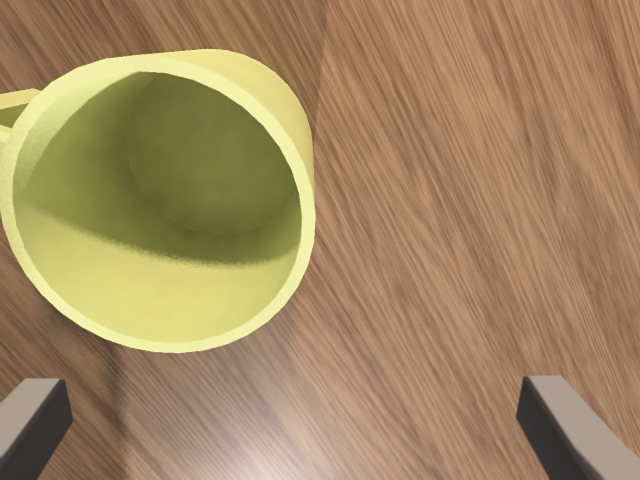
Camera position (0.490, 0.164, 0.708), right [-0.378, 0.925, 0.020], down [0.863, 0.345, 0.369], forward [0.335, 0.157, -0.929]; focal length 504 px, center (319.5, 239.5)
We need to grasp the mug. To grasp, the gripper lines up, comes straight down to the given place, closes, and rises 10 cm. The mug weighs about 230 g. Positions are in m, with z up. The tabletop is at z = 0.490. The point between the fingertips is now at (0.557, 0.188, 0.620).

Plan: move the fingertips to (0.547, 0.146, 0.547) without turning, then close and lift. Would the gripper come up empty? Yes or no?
No

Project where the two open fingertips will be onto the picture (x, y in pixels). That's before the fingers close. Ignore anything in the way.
(45, 187) and (339, 188)
